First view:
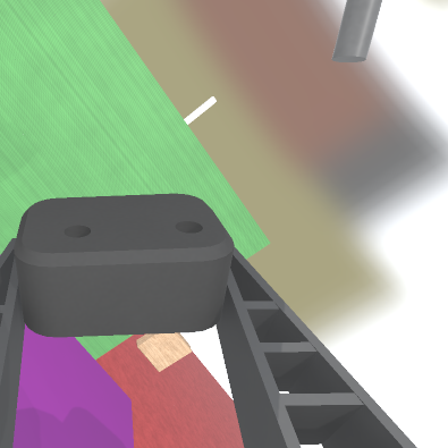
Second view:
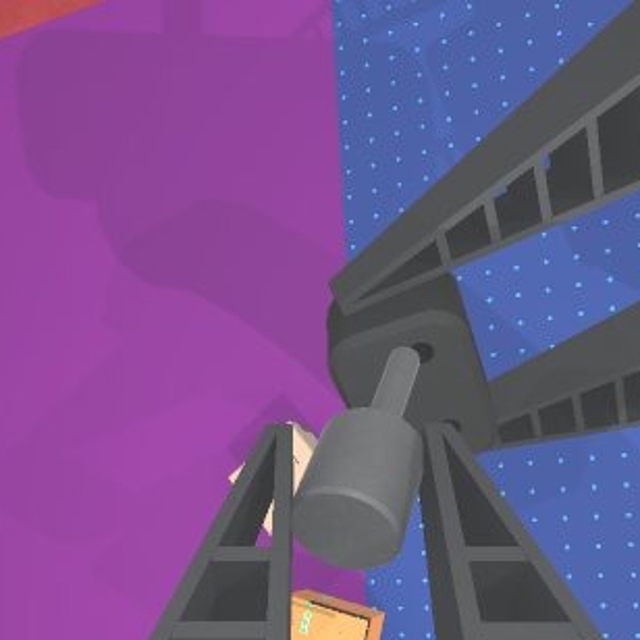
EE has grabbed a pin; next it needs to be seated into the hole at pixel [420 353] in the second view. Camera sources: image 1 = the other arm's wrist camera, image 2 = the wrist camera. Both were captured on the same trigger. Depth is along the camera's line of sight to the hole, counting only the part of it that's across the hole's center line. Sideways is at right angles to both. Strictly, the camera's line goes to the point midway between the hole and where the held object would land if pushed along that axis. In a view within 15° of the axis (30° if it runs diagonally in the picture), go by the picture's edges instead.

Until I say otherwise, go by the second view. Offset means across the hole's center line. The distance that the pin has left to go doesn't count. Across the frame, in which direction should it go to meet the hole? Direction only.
right
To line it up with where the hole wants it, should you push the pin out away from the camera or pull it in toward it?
Push out
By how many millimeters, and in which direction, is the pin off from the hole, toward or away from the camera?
18.8 mm toward the camera
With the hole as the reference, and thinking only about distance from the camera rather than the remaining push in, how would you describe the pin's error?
Closer to the camera than the target
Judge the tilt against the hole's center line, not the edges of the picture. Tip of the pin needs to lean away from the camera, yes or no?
No
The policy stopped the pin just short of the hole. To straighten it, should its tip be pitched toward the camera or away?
Its tip should be pitched toward the camera.
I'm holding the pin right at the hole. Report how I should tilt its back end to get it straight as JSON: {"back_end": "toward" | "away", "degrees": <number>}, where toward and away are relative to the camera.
{"back_end": "away", "degrees": 5}
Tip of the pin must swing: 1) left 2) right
1
